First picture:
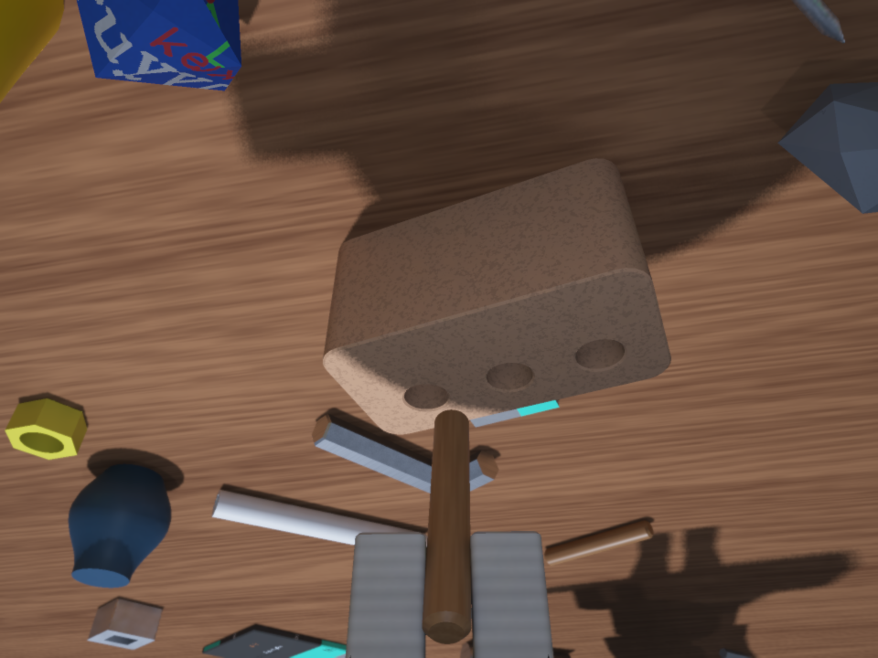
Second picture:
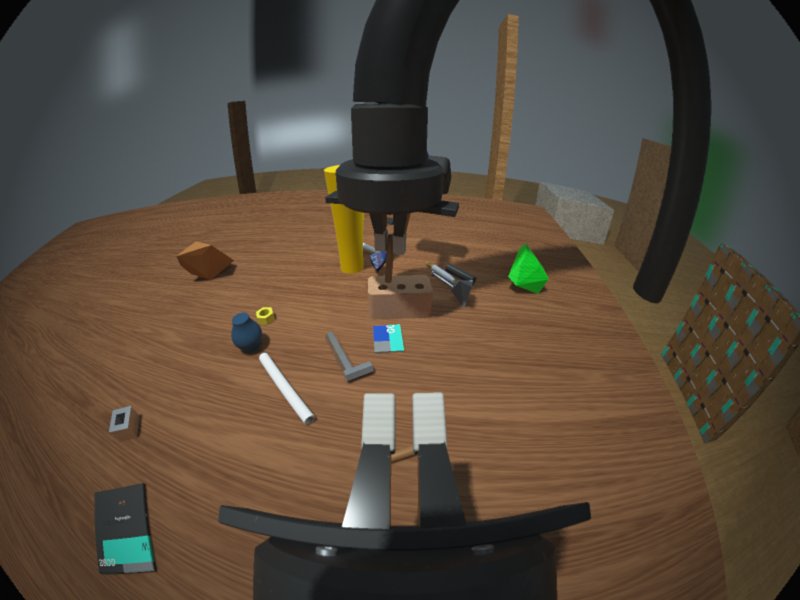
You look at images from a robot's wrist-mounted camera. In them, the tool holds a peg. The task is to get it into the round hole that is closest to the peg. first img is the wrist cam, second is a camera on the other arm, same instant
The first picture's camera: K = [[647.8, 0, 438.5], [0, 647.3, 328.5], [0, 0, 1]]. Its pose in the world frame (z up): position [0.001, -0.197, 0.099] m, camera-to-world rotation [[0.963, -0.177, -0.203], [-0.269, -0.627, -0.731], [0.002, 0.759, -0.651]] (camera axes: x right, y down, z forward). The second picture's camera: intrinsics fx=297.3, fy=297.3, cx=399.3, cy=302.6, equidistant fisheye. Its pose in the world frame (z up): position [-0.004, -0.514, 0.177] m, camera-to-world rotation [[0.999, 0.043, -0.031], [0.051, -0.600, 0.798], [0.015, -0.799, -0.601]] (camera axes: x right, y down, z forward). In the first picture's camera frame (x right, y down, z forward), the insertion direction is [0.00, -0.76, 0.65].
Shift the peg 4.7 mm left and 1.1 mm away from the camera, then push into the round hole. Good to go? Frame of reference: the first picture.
No. Swing the peg's tail end 19° away from the camera, pivoting on its tip. Then make that move, and push it straight in.
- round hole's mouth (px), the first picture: (426, 398)
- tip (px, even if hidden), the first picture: (451, 420)
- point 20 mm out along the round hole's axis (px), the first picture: (425, 496)
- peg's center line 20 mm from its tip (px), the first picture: (449, 501)
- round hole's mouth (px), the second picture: (382, 287)
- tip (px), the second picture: (388, 282)
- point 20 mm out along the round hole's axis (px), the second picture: (382, 268)
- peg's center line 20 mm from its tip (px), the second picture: (389, 260)
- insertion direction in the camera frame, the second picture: [-0.02, 0.80, 0.60]
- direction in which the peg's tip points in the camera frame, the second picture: [-0.08, 0.94, 0.32]
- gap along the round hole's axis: 5.6 mm
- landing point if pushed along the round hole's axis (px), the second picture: (388, 287)
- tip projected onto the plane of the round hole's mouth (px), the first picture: (451, 394)
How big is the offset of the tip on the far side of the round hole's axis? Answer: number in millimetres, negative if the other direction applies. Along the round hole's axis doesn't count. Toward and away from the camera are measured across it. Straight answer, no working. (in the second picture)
-0.7
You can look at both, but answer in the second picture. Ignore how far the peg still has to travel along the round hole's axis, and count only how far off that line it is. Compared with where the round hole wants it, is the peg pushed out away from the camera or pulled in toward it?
Pulled in
